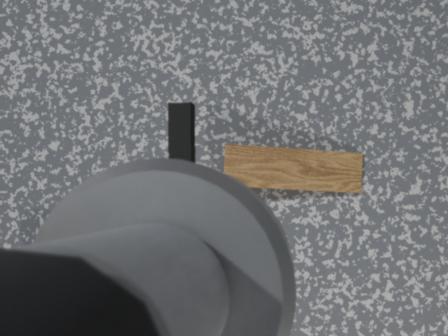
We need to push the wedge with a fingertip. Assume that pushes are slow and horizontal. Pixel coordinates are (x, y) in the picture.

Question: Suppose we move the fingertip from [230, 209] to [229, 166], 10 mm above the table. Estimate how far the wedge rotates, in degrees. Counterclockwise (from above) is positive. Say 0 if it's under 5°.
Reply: -21
